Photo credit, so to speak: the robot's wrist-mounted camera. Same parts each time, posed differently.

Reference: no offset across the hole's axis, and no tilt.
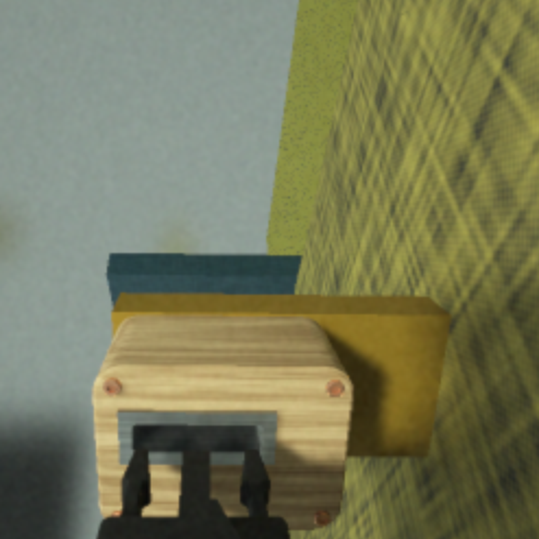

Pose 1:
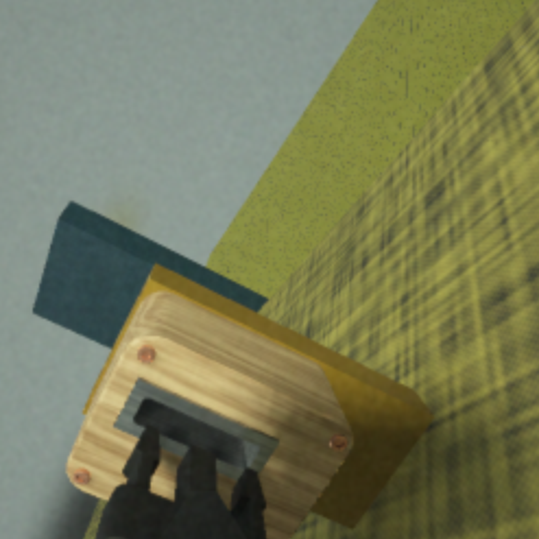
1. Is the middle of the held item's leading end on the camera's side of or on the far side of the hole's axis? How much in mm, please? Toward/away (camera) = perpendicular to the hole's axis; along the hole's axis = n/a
0.0 mm
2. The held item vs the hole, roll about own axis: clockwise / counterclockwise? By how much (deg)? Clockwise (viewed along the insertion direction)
0.0°
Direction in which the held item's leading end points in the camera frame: [-0.03, -0.31, 0.95]

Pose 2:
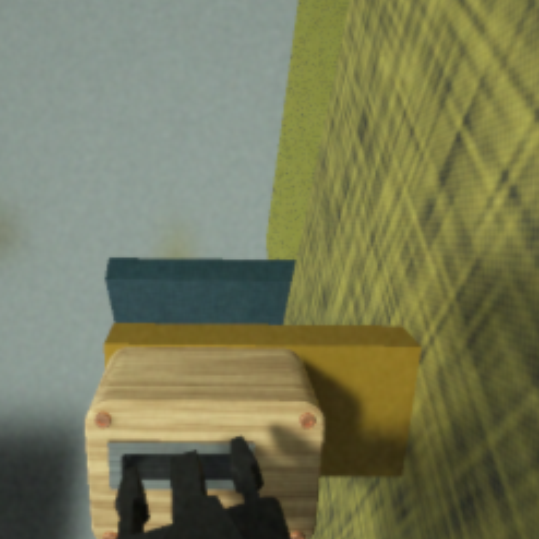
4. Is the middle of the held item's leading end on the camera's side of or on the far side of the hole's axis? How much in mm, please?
Camera's side, 14.4 mm
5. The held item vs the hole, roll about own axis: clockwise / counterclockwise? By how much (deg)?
Counterclockwise, 15.5°
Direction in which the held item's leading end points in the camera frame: [-0.11, -0.31, 0.95]

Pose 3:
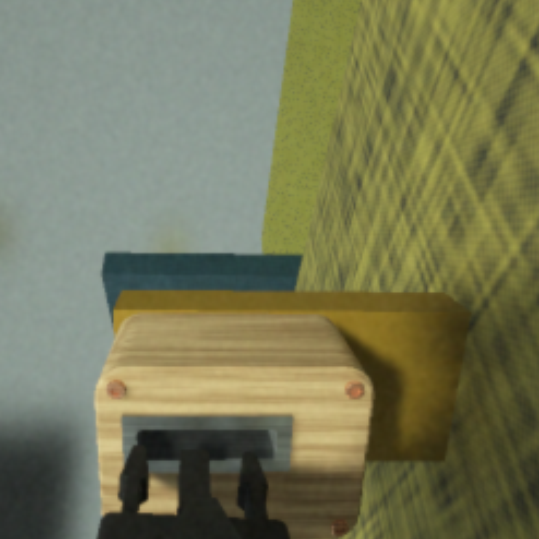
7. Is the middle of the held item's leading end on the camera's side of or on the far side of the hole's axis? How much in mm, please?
Far side, 4.0 mm
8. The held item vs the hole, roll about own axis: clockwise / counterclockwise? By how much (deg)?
Clockwise, 5.1°
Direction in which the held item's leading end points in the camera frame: [-0.05, -0.31, 0.95]

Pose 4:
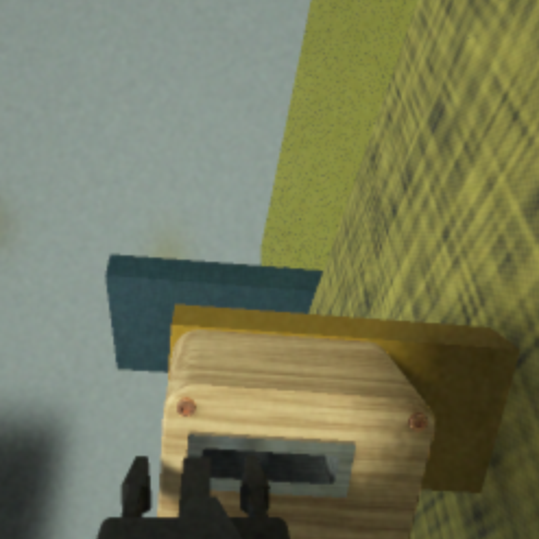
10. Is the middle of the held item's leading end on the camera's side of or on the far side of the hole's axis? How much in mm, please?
Camera's side, 1.5 mm
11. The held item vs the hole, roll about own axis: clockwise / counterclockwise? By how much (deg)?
Counterclockwise, 3.8°
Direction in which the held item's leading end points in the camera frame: [-0.02, -0.25, 0.97]

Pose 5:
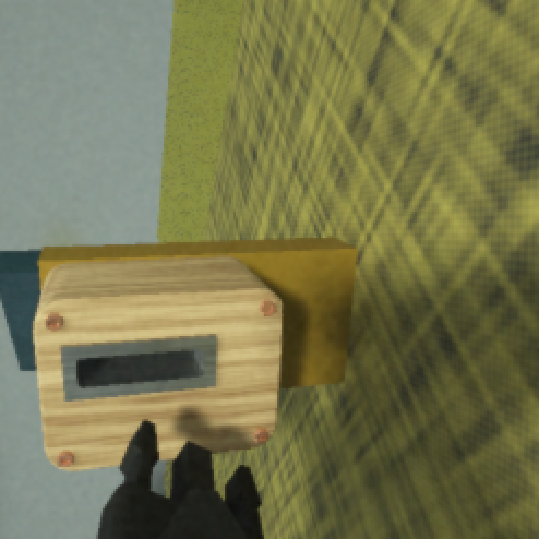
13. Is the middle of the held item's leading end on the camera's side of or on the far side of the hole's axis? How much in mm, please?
Far side, 15.3 mm
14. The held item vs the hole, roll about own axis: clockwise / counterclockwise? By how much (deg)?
Clockwise, 30.0°
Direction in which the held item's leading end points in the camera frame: [-0.07, -0.34, 0.94]

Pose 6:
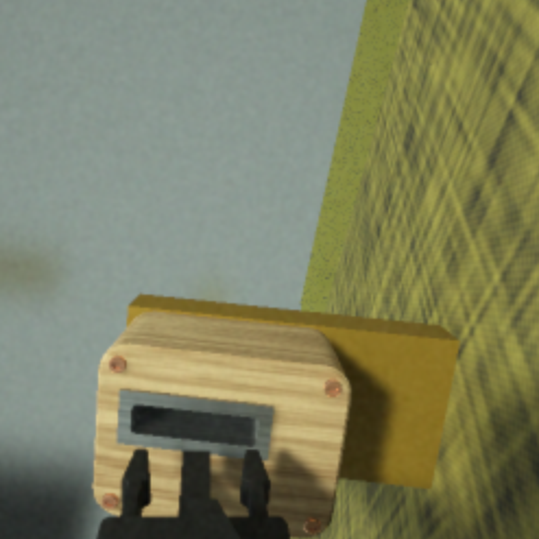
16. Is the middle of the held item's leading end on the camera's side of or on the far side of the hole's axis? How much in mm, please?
Far side, 2.6 mm
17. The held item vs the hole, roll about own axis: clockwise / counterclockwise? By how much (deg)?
Counterclockwise, 4.1°
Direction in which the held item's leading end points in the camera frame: [-0.02, -0.31, 0.95]

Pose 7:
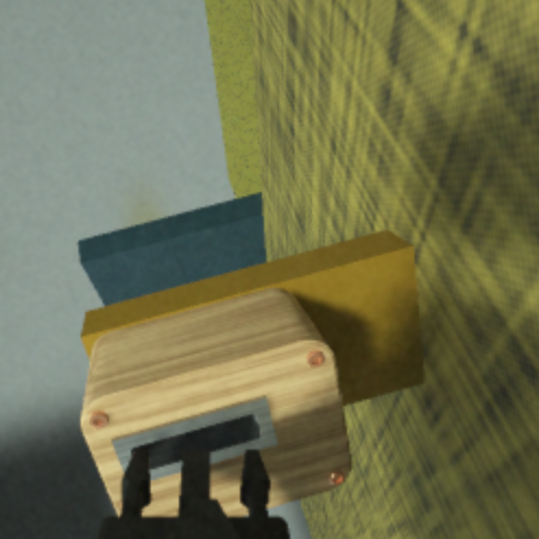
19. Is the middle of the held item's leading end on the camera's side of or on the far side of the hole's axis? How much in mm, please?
Camera's side, 2.2 mm
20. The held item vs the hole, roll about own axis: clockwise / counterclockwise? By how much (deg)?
Clockwise, 14.6°
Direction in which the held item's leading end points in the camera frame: [-0.02, -0.31, 0.95]
